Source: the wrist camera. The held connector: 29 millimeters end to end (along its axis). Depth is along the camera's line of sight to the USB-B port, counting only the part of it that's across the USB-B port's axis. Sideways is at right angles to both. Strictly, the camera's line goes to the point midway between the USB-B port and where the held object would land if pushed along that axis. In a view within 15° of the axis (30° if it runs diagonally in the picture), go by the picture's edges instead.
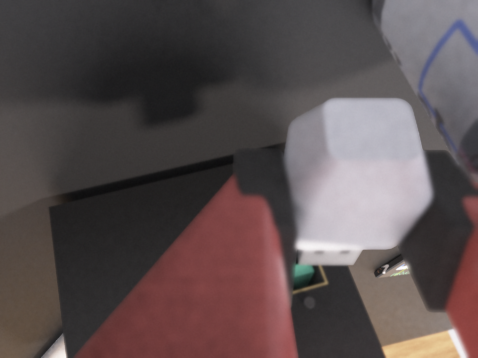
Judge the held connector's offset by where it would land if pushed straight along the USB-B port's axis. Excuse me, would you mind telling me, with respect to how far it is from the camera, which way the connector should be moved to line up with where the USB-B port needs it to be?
Farther from the camera
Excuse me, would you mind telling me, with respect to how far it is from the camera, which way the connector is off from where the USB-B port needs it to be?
Too near the camera
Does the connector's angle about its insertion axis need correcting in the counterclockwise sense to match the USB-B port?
Yes.
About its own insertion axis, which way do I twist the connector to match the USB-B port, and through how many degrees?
Counterclockwise, through 16 degrees.
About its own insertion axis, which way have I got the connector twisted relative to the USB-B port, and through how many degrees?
Clockwise, through 16 degrees.
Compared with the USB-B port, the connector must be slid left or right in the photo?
Left
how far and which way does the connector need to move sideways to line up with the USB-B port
2.3 mm left
